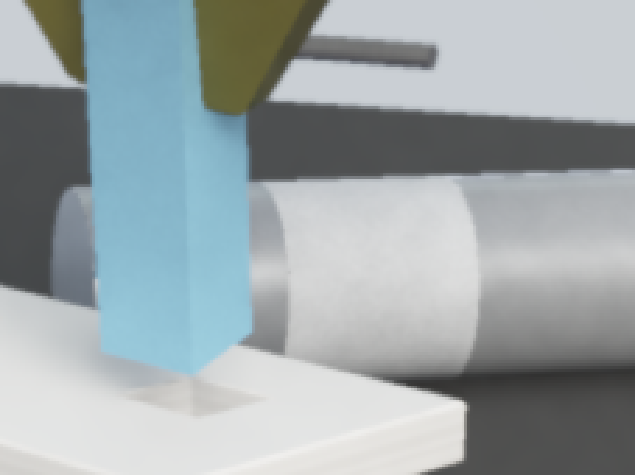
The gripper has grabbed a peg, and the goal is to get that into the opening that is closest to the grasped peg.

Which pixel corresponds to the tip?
(176, 341)
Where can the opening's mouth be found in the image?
(195, 396)
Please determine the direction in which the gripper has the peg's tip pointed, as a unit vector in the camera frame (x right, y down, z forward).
[0.07, 0.88, 0.47]
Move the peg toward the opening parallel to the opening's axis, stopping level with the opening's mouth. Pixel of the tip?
(174, 406)
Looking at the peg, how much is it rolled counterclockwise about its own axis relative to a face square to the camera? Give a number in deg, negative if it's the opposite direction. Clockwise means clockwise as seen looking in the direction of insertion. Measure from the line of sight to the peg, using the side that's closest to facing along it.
-34.0
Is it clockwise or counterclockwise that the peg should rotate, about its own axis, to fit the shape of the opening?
clockwise
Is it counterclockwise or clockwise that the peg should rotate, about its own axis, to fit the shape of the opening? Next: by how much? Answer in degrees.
10.1 deg clockwise
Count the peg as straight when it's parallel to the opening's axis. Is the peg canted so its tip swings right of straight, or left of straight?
Right
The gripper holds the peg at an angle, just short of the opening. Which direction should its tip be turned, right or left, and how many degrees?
Left, 3.2 degrees
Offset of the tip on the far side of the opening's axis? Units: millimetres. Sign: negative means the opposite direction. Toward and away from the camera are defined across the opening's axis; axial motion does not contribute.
-3.9
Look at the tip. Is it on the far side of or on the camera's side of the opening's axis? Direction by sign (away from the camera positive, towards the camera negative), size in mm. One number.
-3.9
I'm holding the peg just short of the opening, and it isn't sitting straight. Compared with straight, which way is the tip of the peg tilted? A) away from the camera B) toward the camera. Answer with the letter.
A
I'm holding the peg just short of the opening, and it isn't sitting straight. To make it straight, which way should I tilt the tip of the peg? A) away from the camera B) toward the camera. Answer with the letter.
B
